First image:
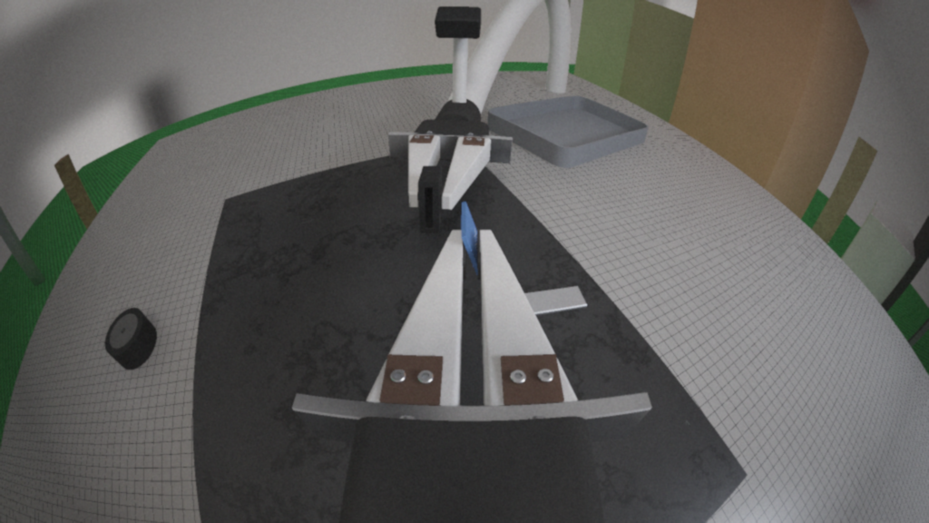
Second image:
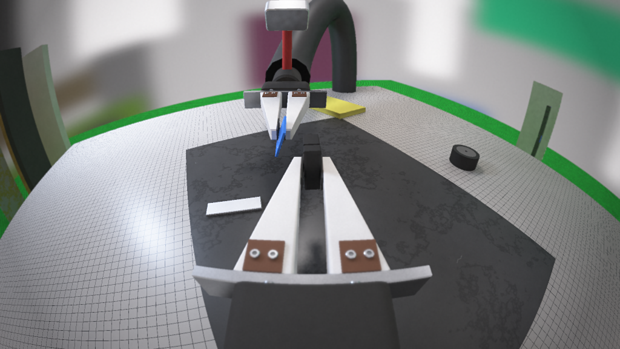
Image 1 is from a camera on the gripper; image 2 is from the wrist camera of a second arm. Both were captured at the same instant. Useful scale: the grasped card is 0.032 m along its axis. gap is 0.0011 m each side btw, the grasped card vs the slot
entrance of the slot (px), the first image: (428, 208)
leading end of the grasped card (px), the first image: (471, 220)
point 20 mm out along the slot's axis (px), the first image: (424, 228)
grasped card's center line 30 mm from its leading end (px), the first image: (471, 255)
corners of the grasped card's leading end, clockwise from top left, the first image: (461, 202), (465, 201), (479, 238), (476, 239)
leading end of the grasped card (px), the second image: (280, 145)
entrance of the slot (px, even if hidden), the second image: (310, 153)
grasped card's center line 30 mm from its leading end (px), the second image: (281, 128)
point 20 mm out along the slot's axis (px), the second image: (309, 140)
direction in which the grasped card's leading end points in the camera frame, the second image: [0.08, 0.62, -0.78]
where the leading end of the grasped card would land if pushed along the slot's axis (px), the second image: (279, 154)
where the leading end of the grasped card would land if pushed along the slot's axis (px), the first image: (471, 208)
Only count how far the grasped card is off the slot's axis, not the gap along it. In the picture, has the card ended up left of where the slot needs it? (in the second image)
Yes
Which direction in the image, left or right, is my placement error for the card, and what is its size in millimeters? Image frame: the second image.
Left, 24 mm
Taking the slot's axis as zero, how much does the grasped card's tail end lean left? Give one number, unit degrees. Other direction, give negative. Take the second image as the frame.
0.7
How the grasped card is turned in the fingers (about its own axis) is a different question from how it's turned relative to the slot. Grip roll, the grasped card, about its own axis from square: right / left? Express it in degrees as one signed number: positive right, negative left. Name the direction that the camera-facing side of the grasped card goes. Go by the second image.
17.9
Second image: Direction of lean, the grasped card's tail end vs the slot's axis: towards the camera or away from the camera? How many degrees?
towards, 0.9°
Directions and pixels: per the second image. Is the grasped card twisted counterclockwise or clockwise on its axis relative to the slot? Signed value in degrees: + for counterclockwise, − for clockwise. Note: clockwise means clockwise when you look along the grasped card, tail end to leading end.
20.4
